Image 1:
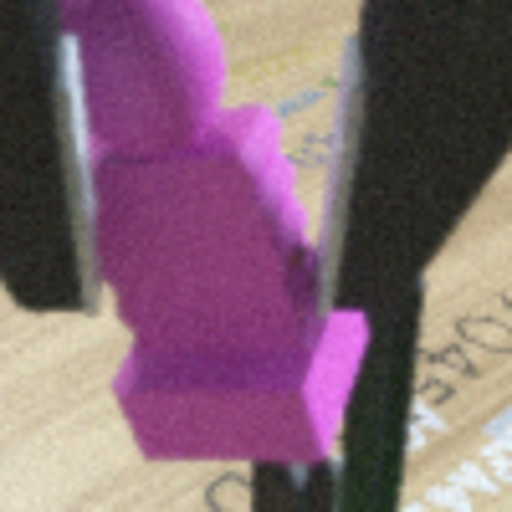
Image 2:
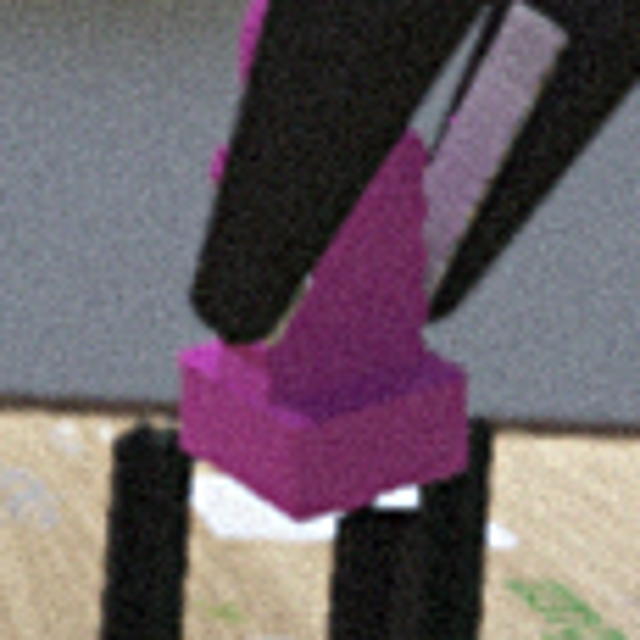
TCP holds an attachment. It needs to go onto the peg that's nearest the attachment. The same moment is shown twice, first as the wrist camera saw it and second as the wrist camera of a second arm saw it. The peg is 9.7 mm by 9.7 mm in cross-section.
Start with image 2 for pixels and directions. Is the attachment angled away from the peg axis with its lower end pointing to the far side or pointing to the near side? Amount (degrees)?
17° to the far side
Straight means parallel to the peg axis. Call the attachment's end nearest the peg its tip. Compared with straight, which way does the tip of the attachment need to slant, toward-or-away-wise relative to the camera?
Toward the camera
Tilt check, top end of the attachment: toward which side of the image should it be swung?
Right
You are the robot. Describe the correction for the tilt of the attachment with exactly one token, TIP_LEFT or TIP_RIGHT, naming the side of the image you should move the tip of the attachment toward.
TIP_LEFT
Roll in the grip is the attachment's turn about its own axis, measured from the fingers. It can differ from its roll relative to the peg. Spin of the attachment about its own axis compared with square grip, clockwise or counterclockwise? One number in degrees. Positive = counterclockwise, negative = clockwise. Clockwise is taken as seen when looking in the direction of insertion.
-18
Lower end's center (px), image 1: (256, 393)
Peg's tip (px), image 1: (298, 449)
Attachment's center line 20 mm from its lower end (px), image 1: (204, 250)
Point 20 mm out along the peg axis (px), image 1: (307, 293)
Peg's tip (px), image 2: (382, 504)
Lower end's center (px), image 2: (322, 457)
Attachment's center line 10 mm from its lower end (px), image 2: (321, 366)
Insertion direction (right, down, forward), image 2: [-0.07, 1.00, -0.02]
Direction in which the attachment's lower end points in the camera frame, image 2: [0.02, 0.96, 0.27]
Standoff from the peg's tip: 4.4 mm
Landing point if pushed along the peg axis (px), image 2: (319, 501)
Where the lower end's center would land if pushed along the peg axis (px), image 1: (255, 425)
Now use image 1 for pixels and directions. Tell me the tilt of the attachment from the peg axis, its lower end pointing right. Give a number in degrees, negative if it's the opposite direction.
16
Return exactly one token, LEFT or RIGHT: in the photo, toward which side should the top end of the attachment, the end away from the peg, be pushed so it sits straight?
RIGHT
